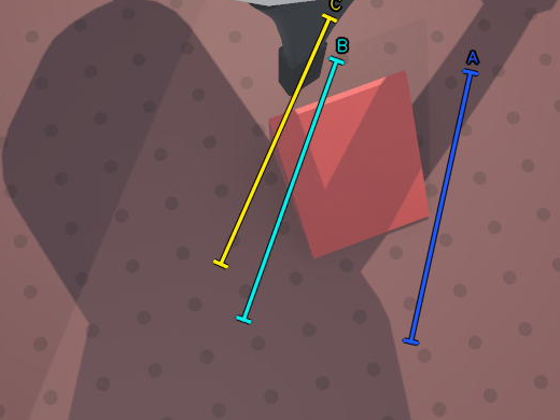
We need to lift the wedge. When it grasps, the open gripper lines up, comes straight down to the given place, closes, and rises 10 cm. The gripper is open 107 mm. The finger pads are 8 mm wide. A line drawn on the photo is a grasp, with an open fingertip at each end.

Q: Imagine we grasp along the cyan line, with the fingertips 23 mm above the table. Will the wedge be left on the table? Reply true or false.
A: true
